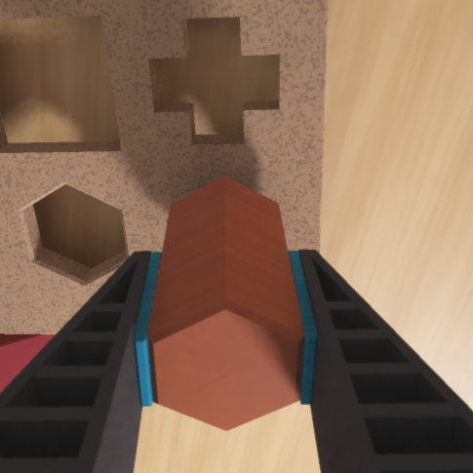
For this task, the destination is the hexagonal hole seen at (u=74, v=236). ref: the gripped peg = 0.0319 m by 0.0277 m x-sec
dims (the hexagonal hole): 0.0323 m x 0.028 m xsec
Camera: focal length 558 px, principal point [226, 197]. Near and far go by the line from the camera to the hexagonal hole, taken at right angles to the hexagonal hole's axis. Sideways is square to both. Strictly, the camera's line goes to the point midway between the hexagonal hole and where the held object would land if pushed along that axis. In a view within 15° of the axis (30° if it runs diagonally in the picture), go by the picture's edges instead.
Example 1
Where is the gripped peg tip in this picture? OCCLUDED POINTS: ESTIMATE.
[224, 228]
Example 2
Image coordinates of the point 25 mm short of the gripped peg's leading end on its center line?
[225, 284]
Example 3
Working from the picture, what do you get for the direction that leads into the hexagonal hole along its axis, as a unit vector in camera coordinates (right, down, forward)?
[0.08, -0.45, 0.89]
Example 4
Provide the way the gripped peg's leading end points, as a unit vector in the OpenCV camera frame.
[-0.01, -0.45, 0.89]
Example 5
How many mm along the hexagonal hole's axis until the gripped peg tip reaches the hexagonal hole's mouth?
5.8 mm
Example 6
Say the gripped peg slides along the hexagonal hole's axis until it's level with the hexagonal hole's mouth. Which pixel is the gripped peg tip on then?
[226, 217]
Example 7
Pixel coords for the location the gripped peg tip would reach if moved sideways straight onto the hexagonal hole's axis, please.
[68, 247]
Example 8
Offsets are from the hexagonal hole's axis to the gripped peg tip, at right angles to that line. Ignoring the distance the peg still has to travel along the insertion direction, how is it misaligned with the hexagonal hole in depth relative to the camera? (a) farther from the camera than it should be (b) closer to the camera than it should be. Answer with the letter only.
b
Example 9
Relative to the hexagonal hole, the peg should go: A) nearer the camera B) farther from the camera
B
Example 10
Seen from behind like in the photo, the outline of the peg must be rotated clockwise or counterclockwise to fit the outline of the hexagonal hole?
counterclockwise
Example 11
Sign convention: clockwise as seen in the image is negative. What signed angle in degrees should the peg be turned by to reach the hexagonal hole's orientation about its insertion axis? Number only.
2
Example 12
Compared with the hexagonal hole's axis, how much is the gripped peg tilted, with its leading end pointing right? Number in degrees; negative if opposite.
-4
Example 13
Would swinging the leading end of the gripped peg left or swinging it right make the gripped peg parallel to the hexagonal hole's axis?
right
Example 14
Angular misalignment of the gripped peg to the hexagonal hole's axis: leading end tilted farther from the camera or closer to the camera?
farther
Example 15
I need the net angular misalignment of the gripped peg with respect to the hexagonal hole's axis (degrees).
5
